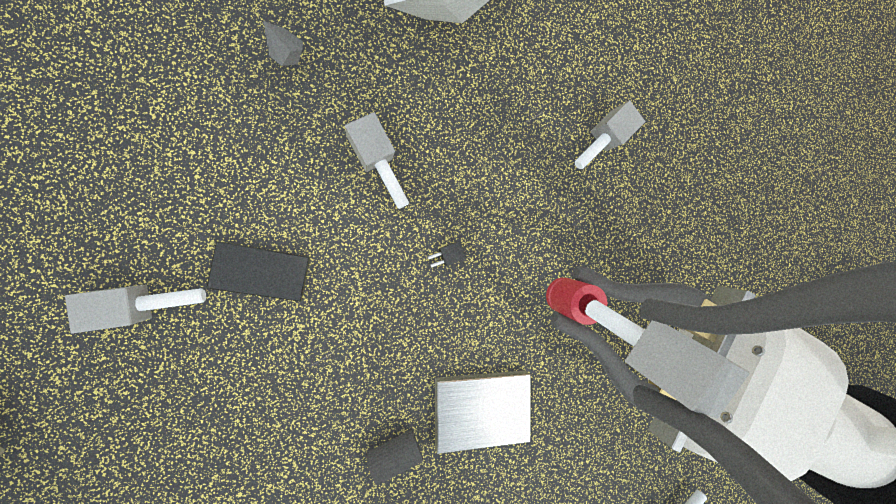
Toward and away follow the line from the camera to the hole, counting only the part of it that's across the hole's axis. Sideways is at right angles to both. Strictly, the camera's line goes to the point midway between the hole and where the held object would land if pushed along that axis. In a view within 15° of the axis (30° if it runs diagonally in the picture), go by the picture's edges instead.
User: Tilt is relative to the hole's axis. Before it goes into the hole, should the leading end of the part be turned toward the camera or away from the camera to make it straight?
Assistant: away

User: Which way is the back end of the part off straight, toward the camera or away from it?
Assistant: Away from the camera, by 18°.

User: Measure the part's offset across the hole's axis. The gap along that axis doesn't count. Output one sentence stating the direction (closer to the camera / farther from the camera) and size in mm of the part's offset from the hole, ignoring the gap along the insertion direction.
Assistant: The part is 2 mm closer to the camera.

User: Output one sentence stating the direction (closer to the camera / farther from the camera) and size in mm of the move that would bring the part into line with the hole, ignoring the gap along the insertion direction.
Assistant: Move it 2 mm farther from the camera.

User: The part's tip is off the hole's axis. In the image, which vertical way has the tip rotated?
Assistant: Up

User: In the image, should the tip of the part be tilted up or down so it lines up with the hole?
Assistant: down

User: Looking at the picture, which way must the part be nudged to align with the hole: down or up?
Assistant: Up
